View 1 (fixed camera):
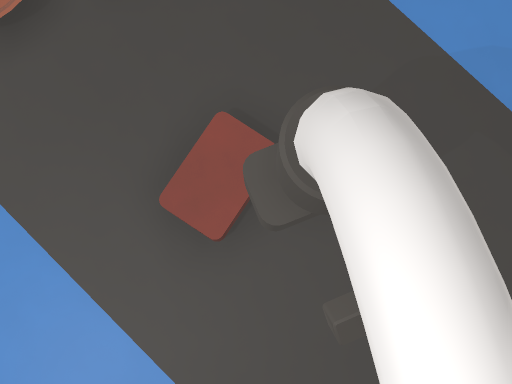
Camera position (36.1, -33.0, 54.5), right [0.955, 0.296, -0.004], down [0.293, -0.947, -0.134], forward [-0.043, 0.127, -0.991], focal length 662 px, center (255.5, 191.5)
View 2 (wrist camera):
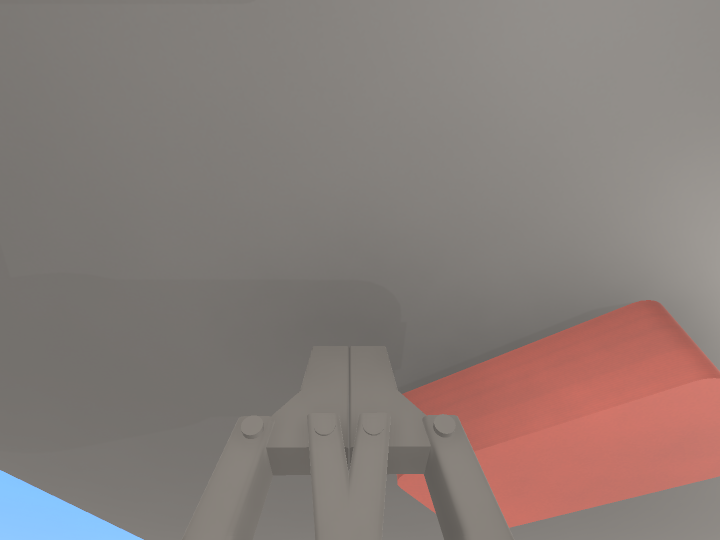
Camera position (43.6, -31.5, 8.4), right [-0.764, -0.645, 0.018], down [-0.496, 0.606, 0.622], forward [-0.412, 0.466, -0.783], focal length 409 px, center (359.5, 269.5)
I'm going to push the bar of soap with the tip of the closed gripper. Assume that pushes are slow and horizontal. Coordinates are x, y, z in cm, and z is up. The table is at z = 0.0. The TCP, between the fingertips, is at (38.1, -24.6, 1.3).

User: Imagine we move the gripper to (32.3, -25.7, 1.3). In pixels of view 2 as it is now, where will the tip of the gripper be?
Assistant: (510, 418)

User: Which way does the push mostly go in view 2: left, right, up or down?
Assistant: right

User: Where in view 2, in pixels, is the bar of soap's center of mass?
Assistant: (549, 433)

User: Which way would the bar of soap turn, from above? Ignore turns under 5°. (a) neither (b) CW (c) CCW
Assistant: a
